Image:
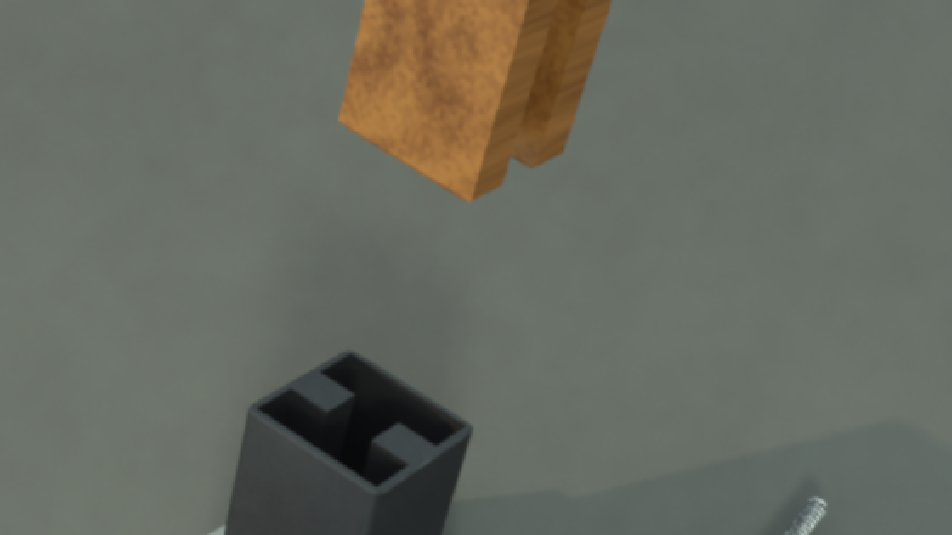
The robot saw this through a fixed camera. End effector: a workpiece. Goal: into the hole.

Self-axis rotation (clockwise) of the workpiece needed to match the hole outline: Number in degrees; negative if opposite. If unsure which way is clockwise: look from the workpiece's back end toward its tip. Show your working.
Across its tip, its midline runs from (394,109) to (509,179)
Matched to the hole, that would run from (393,109) to (510,179)
So it's rolled about 0°
=> 0

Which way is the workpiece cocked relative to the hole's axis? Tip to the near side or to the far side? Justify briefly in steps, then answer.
Tip at (451,143)
10 mm back along its center line: (467,83)
If it were straight, that would be at (467,82)
The difference has a component of 1.0 px to the near side
At about 3.05 px/mm, that's 1.0 / 3.05 = 0.3 mm
Its back end leans asin(0.3 / 10) = 2° that way, so its tip points to the far side
=> Far side

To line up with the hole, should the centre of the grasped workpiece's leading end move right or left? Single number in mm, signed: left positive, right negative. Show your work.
Tip at (451,143), hole at (363,417)
Gap along the axis ≈ 52.4 mm
Pushed straight in, it lands at (379,423)
Its miss has a component of 17.3 px right
Scale that way ≈ 6.13 px/mm
Offset = 17.3 / 6.13 = 2.8 mm
=> 2.8

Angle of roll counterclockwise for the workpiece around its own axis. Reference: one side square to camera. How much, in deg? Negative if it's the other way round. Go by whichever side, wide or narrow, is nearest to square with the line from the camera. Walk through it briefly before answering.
Across its tip, its midline runs from (394,109) to (509,179)
Square to the camera, that would run from (379,123) to (522,164)
So it's rolled about 29° clockwise
=> -29

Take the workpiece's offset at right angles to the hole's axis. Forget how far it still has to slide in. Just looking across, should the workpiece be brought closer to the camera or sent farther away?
farther away

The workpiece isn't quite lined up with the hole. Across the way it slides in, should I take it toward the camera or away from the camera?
away
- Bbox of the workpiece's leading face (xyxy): [358, 90, 541, 201]
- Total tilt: 2°
